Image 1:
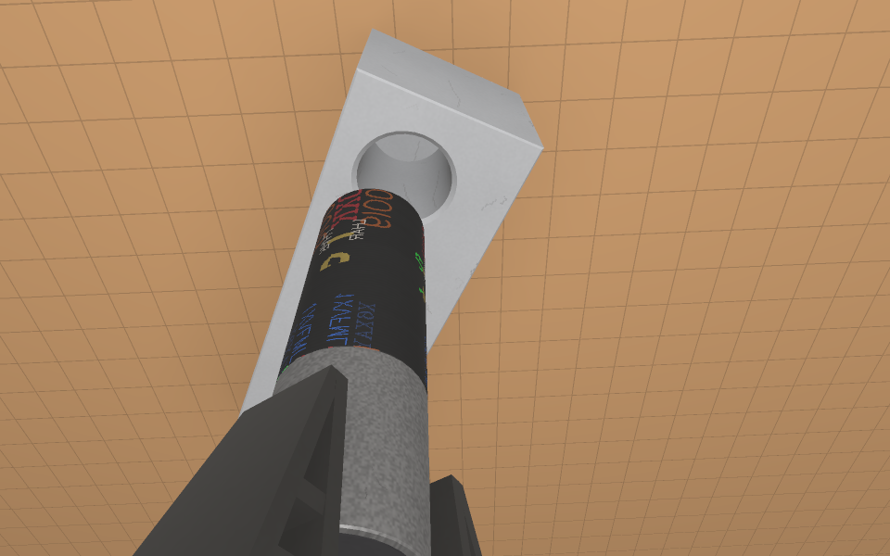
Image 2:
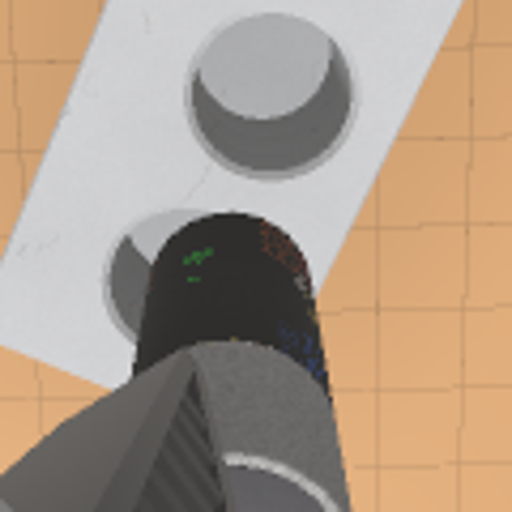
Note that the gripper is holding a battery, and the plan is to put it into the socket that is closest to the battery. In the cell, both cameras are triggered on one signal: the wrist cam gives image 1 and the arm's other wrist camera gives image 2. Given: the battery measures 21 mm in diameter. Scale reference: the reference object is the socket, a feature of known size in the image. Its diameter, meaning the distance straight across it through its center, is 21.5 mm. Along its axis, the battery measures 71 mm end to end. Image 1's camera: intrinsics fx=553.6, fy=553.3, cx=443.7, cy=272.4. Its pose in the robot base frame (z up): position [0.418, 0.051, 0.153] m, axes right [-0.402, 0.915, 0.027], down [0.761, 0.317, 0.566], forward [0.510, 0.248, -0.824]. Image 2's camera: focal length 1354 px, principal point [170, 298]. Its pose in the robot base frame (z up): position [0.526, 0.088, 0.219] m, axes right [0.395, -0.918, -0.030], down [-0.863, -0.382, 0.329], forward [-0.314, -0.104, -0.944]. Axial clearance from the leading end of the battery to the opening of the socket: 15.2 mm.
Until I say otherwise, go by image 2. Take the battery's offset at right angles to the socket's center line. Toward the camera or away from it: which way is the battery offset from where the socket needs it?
Toward

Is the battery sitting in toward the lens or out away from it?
in

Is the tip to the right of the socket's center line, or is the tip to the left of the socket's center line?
right

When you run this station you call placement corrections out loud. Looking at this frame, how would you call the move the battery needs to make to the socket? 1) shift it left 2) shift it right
1

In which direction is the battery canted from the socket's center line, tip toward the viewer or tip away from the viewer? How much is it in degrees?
0°

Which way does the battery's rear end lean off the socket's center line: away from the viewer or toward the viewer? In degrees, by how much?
0°
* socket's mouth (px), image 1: [404, 182]
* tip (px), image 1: [373, 234]
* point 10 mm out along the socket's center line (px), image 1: [402, 202]
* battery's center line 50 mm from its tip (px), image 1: [348, 428]
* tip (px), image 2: [230, 290]
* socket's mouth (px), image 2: [185, 284]
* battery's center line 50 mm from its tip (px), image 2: [228, 461]
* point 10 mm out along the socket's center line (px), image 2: [183, 308]
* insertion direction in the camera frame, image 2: [0.03, -0.33, 0.94]
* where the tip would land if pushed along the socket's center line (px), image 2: [228, 254]
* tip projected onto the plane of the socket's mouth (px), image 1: [378, 200]
